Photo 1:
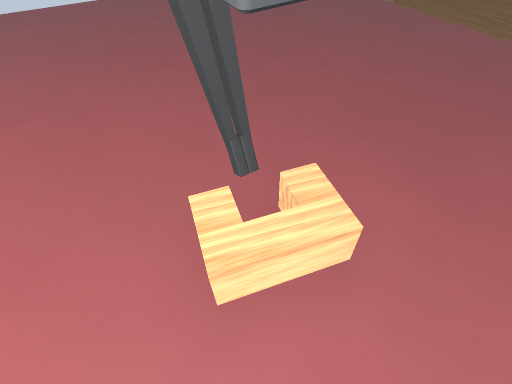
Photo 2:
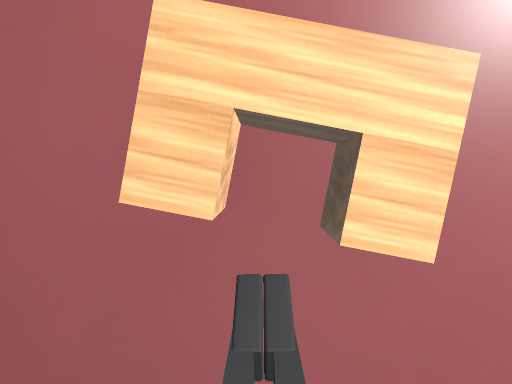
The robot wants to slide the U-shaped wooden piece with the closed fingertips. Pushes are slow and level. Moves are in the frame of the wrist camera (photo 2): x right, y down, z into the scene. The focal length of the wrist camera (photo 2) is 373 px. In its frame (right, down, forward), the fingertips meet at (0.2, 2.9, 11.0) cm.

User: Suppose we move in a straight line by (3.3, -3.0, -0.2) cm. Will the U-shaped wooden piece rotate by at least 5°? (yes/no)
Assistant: yes

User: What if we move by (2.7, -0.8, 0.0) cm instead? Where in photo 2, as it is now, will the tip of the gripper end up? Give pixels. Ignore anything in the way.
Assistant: (354, 261)
